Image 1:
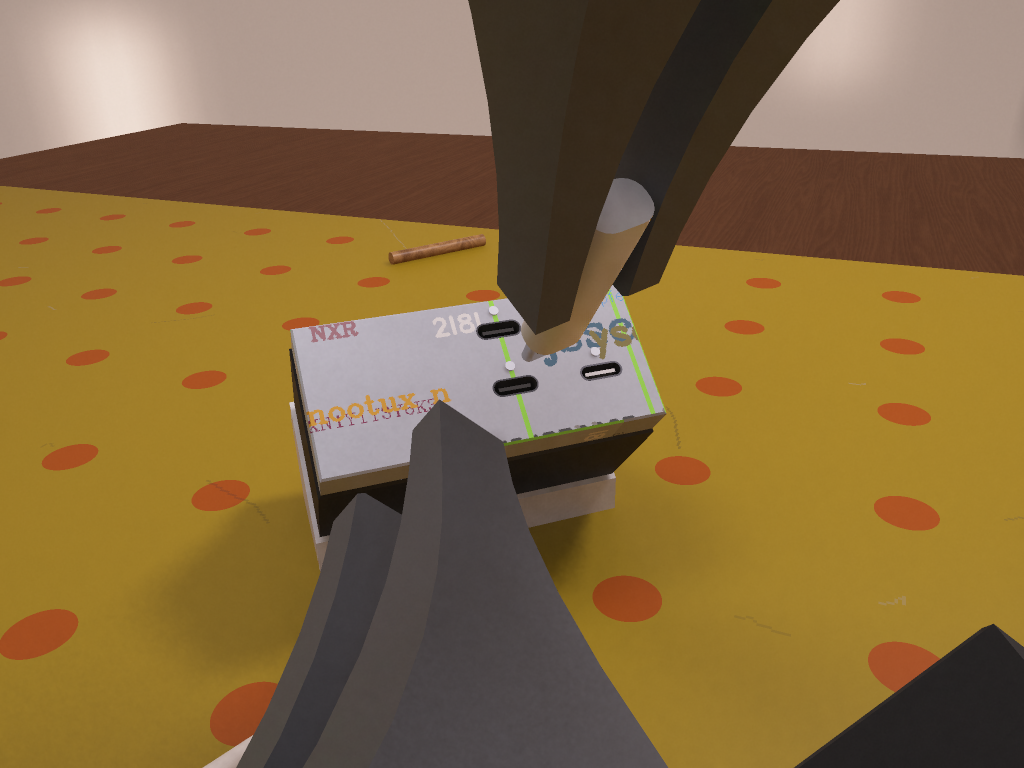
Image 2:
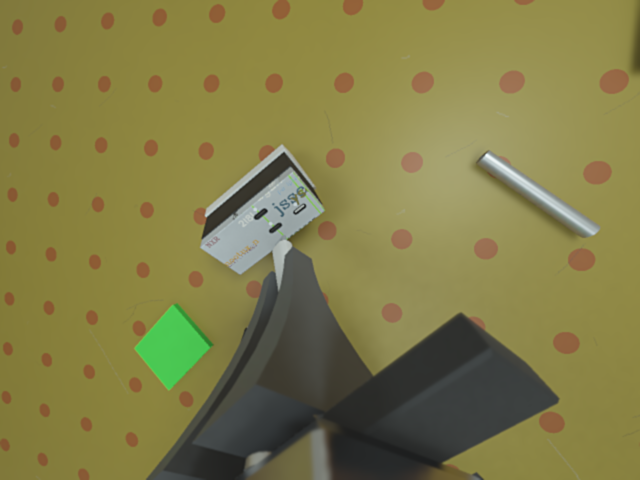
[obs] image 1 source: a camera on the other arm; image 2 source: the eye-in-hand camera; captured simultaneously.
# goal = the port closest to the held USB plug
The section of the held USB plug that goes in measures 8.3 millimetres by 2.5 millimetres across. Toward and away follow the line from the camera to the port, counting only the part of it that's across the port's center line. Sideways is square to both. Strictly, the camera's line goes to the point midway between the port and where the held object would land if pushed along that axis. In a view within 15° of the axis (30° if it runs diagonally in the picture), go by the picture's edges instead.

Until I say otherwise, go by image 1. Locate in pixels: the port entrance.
(515, 385)

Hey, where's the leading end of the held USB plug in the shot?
(541, 350)

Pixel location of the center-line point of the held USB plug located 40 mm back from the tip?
(609, 218)

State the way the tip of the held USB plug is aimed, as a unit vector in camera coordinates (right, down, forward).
[-0.20, 0.41, 0.89]

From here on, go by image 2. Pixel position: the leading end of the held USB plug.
(280, 240)

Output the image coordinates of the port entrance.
(275, 228)

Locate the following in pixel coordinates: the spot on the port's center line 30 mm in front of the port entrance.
(281, 259)

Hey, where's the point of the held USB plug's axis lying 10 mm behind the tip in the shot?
(282, 251)

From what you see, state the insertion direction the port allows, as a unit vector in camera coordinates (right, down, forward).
[-0.23, -0.56, 0.79]

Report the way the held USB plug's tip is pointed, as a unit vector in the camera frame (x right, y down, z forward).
[-0.23, -0.56, 0.79]

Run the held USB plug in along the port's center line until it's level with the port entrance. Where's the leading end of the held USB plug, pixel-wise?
(277, 226)

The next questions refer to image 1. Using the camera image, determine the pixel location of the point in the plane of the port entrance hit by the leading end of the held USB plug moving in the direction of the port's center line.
(523, 384)

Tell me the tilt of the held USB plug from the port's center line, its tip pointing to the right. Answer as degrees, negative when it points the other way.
0

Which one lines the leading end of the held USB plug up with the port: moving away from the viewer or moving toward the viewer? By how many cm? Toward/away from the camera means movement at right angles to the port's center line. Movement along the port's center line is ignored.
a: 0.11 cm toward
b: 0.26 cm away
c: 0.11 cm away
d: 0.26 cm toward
a

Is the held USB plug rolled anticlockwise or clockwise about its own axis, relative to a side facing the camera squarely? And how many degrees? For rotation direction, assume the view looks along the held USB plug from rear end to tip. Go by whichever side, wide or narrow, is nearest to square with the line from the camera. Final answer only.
clockwise, 35°

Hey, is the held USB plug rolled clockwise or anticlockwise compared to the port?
anticlockwise

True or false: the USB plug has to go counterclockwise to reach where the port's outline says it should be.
False.

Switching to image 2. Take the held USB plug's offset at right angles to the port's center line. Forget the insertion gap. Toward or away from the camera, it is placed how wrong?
Too much toward the camera

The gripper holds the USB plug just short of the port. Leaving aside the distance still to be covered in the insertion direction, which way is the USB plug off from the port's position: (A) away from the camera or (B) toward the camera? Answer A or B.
B
